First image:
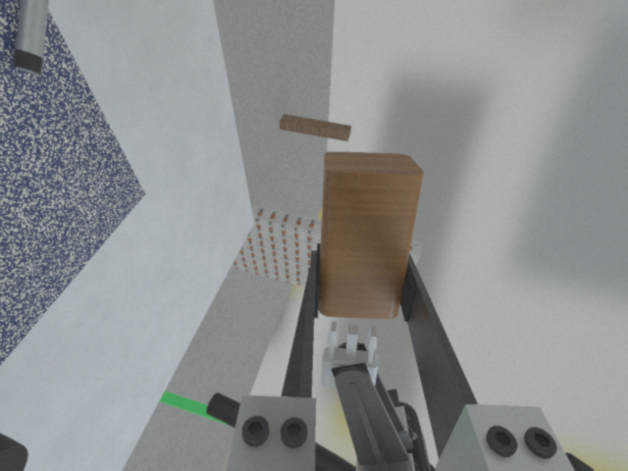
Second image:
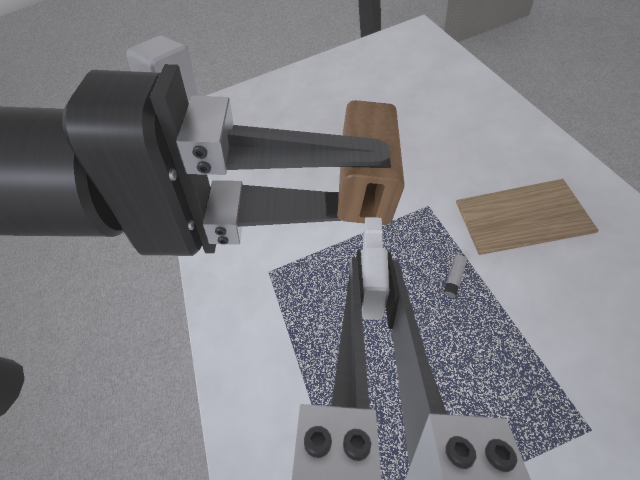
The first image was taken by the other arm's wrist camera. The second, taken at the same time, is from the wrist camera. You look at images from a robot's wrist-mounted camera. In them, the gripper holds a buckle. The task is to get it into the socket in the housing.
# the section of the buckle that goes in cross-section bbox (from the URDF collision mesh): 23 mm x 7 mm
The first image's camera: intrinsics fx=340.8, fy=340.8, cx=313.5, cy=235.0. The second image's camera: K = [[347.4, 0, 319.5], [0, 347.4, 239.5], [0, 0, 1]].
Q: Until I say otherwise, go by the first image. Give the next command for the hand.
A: Roll the buckle 6.5° clockwise, as seen from its tail end. Then slide it straight in.
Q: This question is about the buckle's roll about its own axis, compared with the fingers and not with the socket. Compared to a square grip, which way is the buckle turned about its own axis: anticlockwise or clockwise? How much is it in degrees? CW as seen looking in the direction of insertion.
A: 3.3° anticlockwise
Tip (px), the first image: [353, 328]
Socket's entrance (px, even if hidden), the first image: [357, 296]
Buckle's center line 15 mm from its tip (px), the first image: [350, 352]
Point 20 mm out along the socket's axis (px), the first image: [354, 330]
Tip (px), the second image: [371, 232]
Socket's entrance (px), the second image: [371, 201]
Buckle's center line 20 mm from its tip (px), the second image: [372, 270]
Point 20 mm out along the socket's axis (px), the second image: [372, 234]
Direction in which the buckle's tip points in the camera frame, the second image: [0.07, -0.80, 0.60]
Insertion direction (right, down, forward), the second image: [0.07, -0.80, 0.60]
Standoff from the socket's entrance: 19 mm
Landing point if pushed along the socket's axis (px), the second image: [371, 202]
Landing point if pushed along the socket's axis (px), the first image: [356, 296]
